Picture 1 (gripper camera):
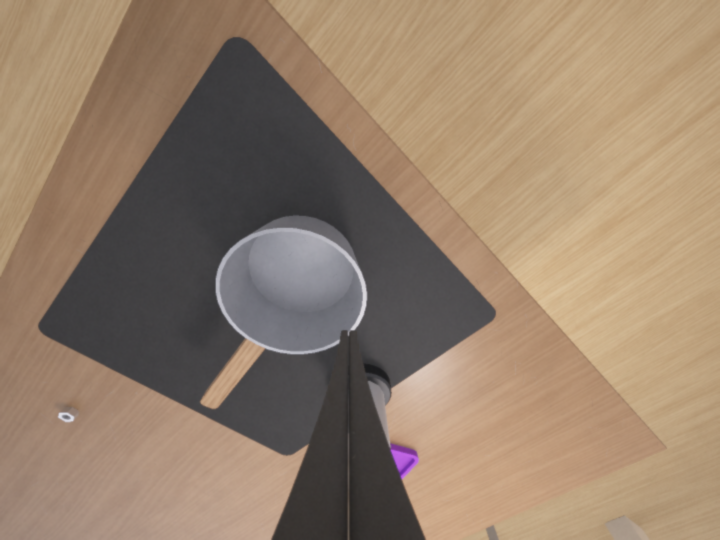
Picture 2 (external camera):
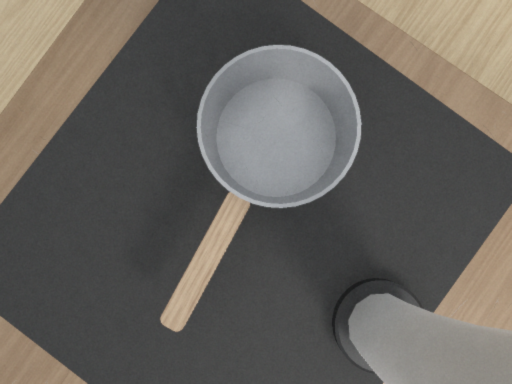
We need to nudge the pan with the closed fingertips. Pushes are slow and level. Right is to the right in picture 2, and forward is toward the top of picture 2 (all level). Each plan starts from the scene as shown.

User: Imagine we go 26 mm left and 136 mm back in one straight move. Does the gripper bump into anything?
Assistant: No

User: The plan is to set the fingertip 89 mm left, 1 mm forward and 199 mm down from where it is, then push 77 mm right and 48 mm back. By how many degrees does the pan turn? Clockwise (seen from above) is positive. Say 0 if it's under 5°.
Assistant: 34

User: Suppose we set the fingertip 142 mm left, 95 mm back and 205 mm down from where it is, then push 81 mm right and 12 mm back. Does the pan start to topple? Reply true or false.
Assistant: false

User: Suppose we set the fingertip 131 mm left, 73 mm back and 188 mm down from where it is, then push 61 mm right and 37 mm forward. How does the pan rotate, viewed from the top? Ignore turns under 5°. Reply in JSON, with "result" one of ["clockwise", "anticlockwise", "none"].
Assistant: {"result": "clockwise"}

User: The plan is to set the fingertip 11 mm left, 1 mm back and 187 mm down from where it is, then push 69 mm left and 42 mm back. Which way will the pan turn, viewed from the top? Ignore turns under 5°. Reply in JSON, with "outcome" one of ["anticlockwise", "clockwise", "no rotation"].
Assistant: {"outcome": "anticlockwise"}

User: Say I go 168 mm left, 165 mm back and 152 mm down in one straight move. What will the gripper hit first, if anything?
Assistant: Nothing

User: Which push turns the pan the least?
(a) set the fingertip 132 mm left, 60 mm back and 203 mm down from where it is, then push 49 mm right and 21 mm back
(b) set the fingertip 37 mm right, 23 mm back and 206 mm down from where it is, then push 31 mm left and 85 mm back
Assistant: (a)

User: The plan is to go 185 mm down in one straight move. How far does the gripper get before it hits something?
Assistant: All the way

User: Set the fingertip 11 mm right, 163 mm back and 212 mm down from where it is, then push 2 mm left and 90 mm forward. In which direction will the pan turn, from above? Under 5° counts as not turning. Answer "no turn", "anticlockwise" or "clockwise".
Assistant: anticlockwise

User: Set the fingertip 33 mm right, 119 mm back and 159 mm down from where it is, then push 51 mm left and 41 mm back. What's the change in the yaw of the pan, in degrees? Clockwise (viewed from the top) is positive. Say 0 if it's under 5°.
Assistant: 14

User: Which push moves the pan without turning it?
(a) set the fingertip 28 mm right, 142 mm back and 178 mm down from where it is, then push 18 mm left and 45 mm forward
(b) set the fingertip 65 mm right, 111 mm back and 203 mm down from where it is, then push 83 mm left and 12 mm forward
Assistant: (b)

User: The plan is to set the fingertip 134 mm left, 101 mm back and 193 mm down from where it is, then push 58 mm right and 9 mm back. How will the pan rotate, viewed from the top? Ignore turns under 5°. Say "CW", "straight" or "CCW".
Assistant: CCW

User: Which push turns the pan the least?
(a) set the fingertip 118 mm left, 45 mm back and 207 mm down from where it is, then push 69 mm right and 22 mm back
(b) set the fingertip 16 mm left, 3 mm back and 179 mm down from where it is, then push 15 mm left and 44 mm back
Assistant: (b)
